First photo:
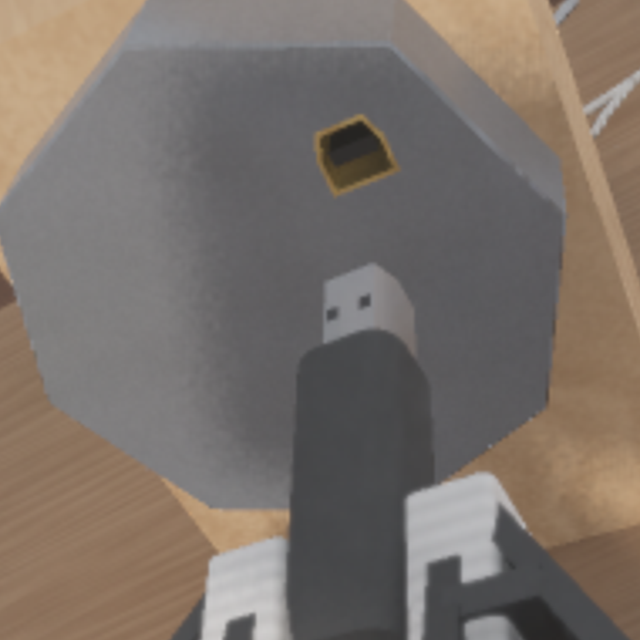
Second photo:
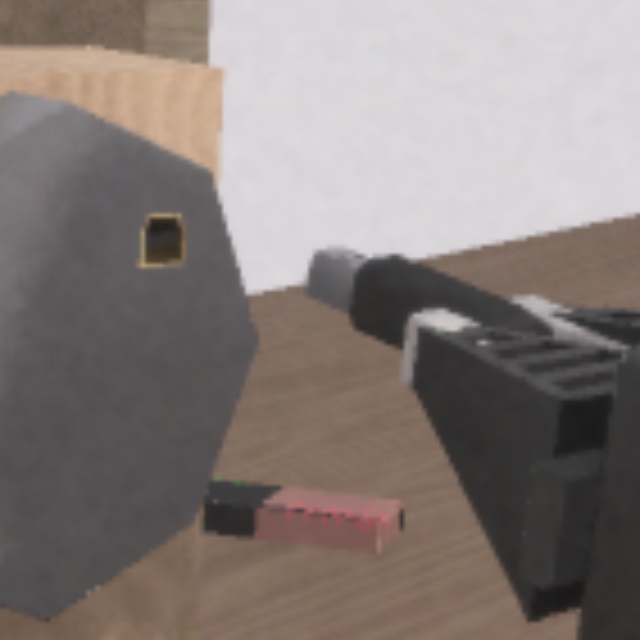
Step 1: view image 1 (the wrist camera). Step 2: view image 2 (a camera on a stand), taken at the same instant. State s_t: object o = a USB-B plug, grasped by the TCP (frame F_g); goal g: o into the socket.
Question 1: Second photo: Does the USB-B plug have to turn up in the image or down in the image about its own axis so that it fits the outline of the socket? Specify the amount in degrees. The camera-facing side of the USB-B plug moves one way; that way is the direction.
2 deg up
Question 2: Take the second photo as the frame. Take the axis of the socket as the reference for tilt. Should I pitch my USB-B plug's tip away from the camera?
Yes.
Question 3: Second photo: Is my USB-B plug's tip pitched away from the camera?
No.
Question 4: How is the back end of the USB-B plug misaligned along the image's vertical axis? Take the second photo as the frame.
Tilted down
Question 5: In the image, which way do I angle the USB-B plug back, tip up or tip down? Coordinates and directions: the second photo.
Tip down
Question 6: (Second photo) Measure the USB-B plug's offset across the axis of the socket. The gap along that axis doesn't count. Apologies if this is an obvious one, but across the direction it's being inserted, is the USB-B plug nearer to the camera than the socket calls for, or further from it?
further
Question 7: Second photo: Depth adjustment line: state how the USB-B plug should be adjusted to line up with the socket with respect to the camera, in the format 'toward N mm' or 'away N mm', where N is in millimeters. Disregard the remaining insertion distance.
toward 4 mm
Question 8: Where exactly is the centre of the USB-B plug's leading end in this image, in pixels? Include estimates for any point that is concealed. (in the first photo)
[365, 296]
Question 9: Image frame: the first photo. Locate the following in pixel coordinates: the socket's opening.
[352, 154]
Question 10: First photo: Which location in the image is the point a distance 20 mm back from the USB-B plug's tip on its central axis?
[364, 436]
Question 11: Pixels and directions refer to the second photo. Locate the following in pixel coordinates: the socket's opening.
[163, 240]
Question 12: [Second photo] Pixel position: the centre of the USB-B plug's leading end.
[325, 269]
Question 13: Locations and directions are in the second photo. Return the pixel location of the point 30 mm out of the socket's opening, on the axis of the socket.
[282, 268]
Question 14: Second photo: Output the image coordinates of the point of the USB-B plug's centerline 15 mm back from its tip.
[390, 297]
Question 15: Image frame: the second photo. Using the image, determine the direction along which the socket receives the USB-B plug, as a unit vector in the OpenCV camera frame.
[-0.67, -0.12, 0.73]
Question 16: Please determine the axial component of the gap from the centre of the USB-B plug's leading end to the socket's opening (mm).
35
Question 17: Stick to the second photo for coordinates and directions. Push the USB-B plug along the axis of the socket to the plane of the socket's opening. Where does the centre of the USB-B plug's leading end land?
[183, 236]
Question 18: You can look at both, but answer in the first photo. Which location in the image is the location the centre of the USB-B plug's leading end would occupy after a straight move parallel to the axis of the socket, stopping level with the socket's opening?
[382, 140]
